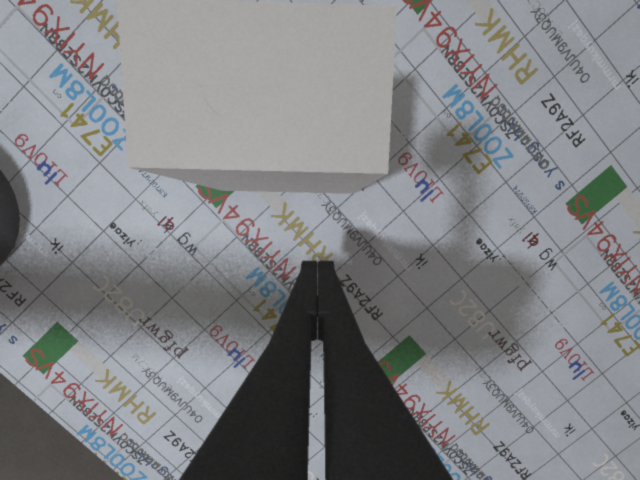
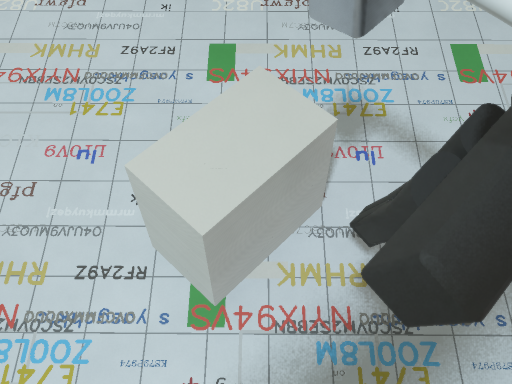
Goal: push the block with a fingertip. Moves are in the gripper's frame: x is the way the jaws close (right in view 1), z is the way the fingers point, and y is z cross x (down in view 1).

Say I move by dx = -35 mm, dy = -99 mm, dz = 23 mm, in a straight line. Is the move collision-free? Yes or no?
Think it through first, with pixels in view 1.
Path of the gripper's tip: [317, 273] to [238, 63]
Height above the table: 68 mm to 87 mm
After 48 mm, a finger hits the block at [301, 176].
Answer: No

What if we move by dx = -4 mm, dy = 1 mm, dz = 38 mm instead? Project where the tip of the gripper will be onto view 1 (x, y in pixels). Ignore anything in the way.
[311, 240]

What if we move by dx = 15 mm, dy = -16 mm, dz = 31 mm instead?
[340, 224]

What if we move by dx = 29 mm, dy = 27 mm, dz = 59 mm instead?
[352, 254]

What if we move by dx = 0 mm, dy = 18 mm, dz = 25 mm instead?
[317, 272]

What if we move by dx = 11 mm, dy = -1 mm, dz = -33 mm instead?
[342, 319]

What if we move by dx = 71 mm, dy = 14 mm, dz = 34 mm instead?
[415, 259]
